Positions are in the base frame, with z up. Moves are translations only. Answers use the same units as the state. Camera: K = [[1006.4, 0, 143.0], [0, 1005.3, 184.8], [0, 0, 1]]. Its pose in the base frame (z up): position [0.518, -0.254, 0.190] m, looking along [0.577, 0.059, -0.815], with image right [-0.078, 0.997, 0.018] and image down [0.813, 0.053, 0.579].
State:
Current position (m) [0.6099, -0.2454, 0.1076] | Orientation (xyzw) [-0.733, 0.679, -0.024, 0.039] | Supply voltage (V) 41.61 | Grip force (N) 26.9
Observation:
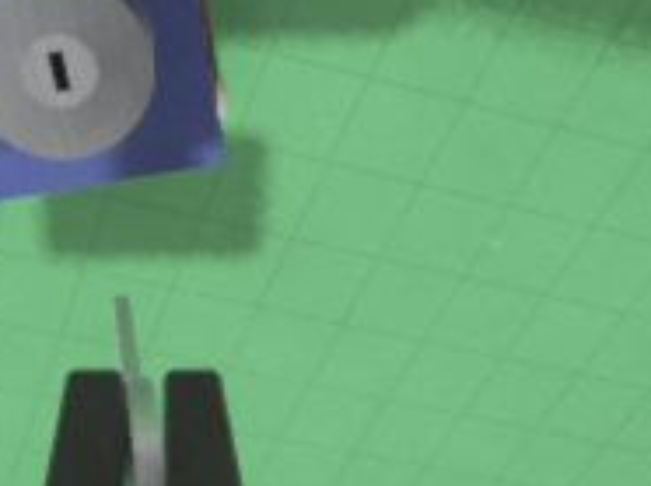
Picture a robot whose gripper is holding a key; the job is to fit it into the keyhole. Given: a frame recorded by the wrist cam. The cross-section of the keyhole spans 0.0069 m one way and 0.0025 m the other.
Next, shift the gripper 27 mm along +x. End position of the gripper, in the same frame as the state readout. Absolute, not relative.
[0.6369, -0.2454, 0.1076]
